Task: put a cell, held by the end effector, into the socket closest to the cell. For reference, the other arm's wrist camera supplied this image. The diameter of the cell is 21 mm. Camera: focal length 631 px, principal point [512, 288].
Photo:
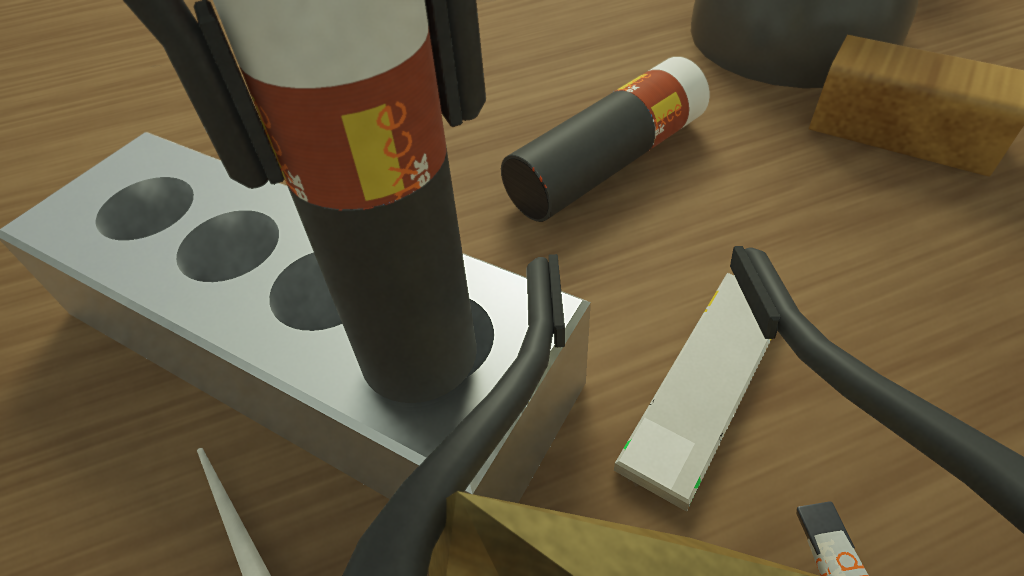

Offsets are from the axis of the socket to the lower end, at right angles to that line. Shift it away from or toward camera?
Away
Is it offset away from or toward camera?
Toward
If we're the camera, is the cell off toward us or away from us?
toward us
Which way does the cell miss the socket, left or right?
left
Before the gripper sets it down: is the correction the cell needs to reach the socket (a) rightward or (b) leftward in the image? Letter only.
a
